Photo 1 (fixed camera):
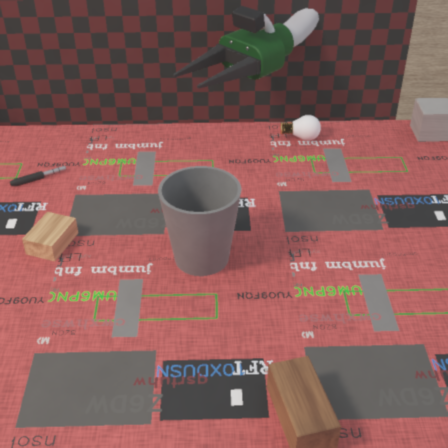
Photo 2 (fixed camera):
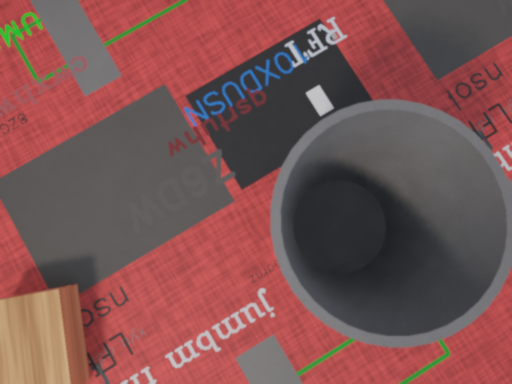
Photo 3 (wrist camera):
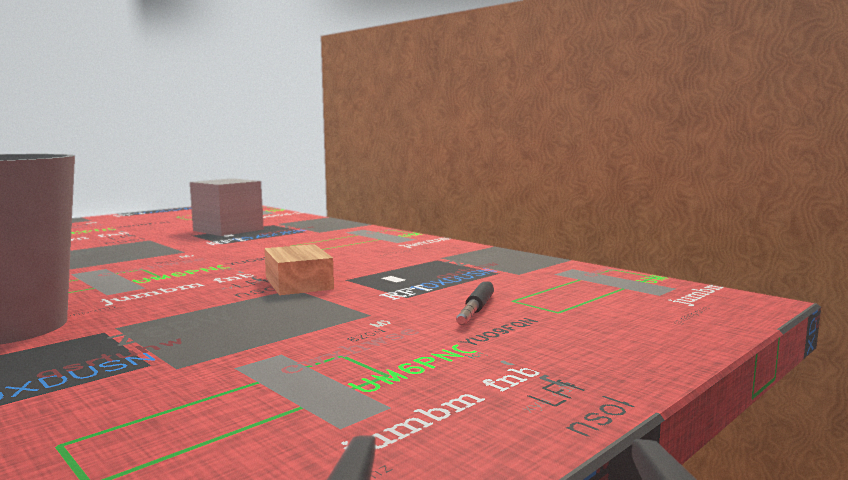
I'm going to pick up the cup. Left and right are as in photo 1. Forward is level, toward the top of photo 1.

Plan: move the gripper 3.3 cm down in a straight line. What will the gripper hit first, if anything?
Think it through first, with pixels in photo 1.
Path of the gripper's tip: (185, 81) to (186, 102)
Height above the table: 5.0 cm to 1.7 cm
After 2.5 cm, the body of the gripper hits the table at (228, 83).
Answer: The table
